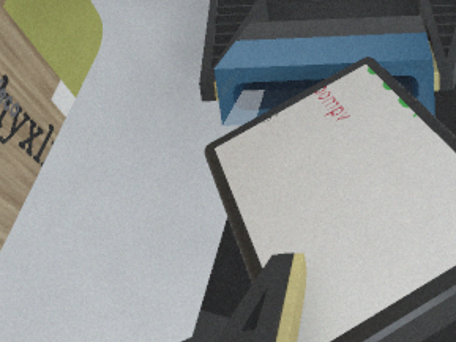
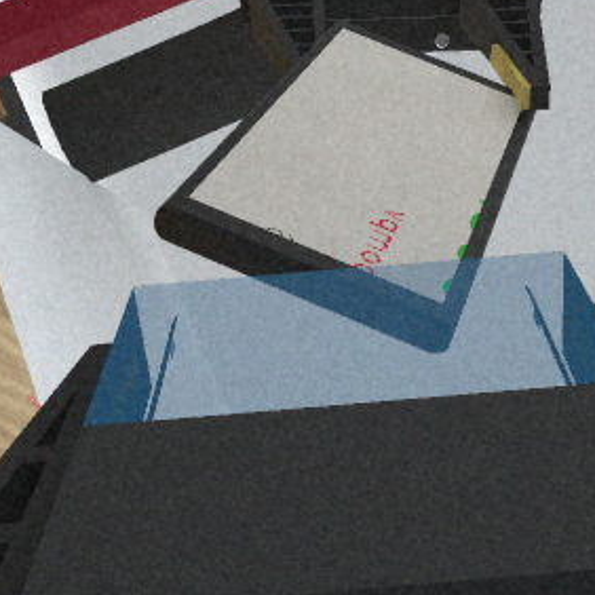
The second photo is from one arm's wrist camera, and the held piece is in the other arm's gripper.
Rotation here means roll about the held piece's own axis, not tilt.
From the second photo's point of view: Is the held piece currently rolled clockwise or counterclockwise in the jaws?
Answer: Clockwise
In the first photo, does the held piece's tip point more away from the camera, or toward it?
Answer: Away
